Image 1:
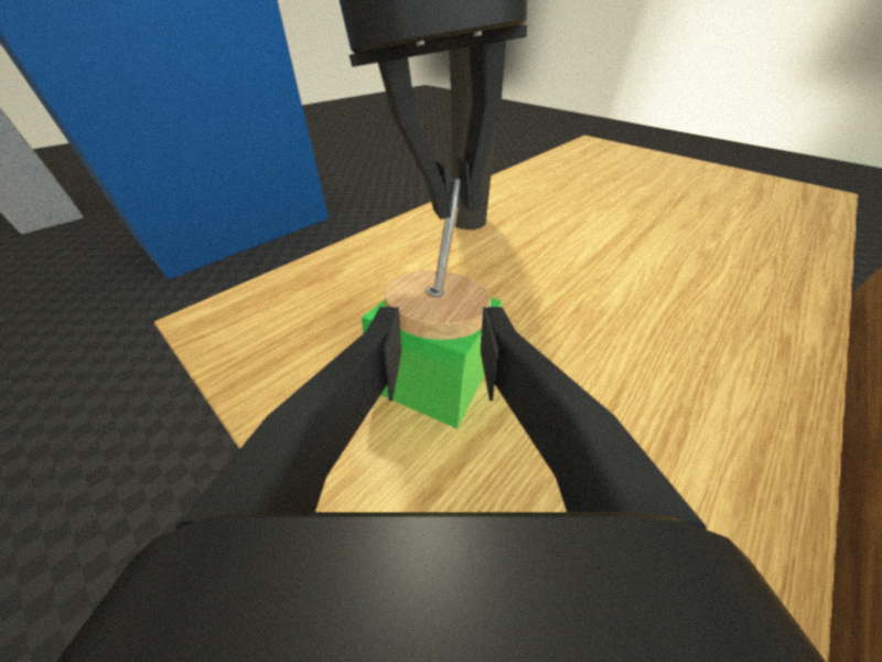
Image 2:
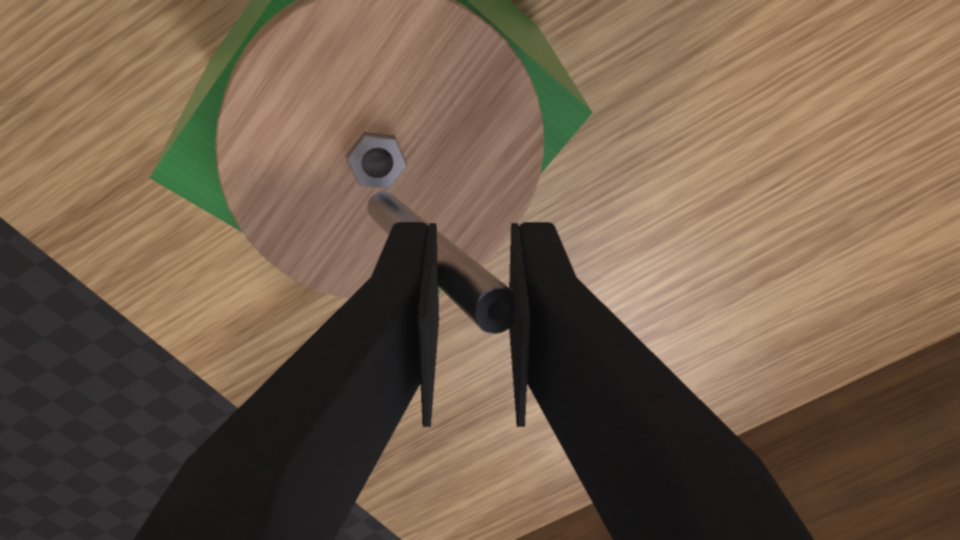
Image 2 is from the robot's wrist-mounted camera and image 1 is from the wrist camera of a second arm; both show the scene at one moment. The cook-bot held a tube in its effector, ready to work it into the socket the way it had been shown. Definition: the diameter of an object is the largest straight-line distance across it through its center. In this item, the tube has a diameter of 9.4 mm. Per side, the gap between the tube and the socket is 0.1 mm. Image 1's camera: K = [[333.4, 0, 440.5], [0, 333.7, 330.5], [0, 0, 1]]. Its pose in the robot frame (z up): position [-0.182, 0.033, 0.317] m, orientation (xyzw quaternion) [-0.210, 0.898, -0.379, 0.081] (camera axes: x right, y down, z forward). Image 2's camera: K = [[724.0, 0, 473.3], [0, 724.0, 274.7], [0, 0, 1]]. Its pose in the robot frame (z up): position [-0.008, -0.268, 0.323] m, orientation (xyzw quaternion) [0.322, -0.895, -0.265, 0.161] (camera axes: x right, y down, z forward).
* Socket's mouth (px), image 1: (434, 290)
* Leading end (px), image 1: (438, 289)
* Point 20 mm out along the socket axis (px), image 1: (436, 270)
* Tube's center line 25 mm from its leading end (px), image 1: (443, 261)
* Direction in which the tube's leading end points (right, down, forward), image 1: [-0.17, 0.90, 0.41]
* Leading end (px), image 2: (382, 206)
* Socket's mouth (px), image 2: (377, 163)
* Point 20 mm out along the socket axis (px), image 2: (385, 187)
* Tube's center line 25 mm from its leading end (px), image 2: (404, 226)
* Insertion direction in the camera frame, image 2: [-0.22, -0.46, 0.86]
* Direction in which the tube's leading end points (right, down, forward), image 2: [-0.35, -0.30, 0.89]
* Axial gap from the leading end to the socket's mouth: 7.2 mm
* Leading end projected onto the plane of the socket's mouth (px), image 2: (379, 197)
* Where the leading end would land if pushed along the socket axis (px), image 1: (437, 296)

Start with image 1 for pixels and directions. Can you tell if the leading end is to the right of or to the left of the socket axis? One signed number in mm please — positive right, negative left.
3.2

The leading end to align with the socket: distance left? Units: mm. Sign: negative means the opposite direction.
3.2

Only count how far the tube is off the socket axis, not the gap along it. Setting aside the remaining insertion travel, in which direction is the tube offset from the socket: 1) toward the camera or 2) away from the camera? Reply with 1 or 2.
1

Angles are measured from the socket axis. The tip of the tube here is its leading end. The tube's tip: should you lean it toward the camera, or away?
away

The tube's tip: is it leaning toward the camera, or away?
toward

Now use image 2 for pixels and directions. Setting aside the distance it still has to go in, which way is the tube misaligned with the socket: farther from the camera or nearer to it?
Farther

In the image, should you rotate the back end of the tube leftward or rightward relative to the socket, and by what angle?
Leftward, 9°

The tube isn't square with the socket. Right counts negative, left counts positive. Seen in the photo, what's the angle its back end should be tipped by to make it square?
9°
